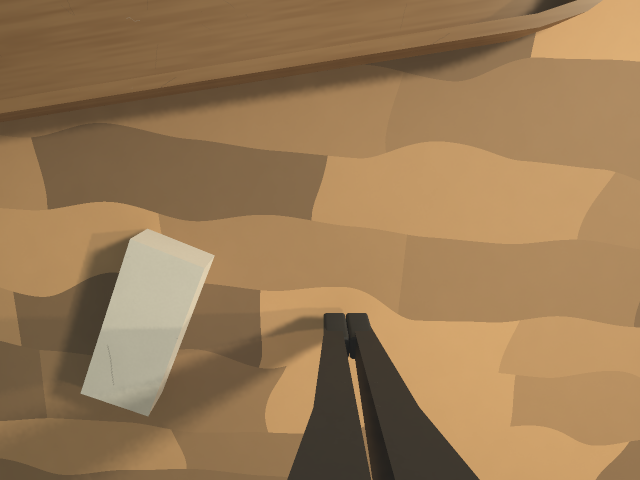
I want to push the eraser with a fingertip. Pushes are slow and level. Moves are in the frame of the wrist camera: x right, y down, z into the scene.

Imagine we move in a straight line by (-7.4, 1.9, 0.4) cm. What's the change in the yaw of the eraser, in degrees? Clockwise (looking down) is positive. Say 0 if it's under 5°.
31

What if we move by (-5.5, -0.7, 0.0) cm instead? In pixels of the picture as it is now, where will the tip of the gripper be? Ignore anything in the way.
(175, 299)

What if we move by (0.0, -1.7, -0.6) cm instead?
(347, 271)
